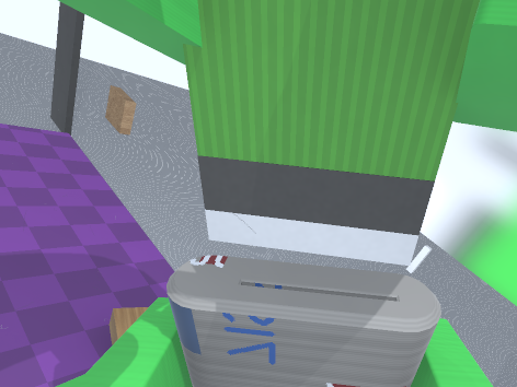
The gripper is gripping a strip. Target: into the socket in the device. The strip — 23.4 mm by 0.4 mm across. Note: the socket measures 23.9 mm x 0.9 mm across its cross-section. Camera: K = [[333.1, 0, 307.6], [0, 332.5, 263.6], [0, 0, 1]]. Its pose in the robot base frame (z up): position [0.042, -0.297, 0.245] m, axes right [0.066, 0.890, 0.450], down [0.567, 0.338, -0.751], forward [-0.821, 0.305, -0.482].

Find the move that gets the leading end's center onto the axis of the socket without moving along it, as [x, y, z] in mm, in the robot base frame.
[-6.1, 2.3, 1.4]
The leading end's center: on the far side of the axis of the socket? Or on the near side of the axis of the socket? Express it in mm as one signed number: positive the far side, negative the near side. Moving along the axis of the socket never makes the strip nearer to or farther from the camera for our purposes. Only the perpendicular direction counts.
-6.4
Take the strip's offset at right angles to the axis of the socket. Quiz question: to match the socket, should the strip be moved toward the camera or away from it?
Away from it
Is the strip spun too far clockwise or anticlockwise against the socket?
clockwise
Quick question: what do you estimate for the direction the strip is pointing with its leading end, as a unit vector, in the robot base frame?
[-0.03, 0.40, -0.92]
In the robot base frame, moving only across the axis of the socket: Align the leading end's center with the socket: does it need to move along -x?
yes
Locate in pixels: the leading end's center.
[307, 251]
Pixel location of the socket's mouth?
[318, 289]
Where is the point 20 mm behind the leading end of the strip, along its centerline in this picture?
[321, 46]
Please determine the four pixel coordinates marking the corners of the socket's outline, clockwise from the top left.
[242, 280], [395, 295], [396, 299], [241, 283]
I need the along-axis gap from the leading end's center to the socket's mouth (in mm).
11.5 mm
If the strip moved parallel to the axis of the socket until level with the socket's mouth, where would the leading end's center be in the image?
[302, 319]
